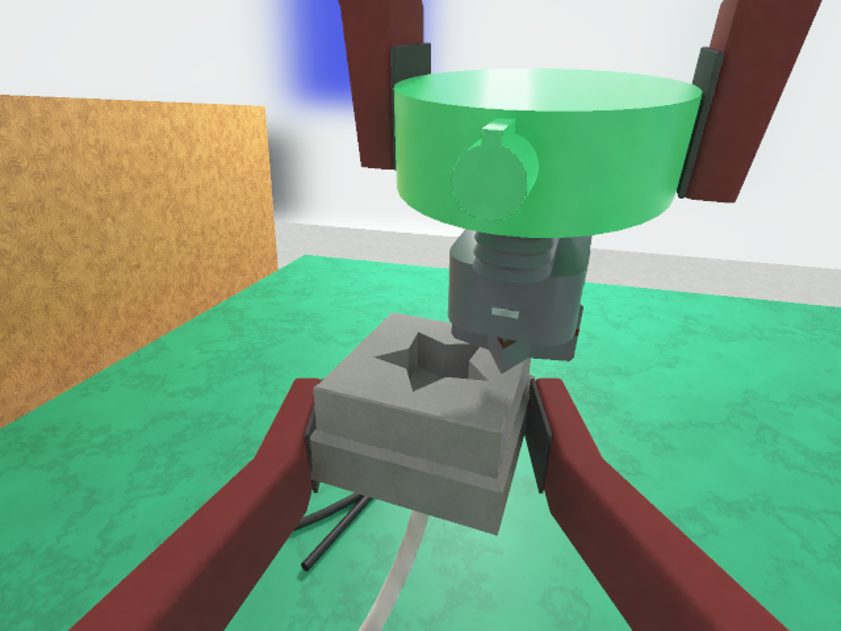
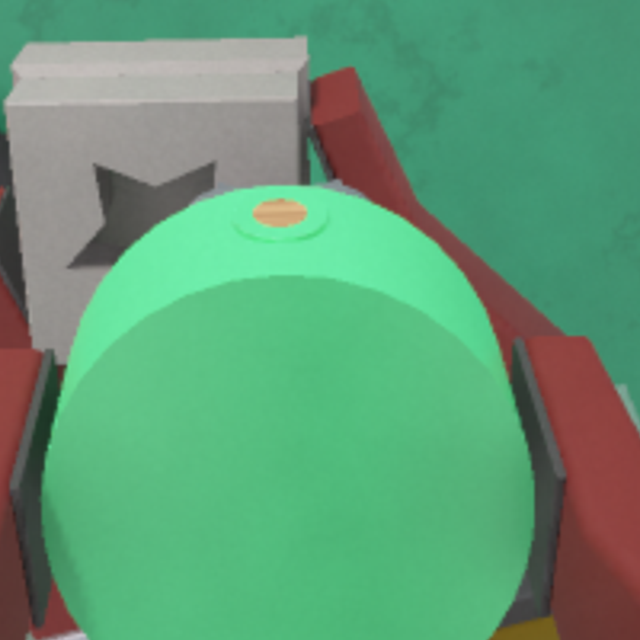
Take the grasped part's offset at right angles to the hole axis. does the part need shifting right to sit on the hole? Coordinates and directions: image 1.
no

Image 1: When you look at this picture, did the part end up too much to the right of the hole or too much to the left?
right

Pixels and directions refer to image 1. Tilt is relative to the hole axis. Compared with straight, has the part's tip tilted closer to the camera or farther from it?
Farther from the camera.

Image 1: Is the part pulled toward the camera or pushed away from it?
pulled
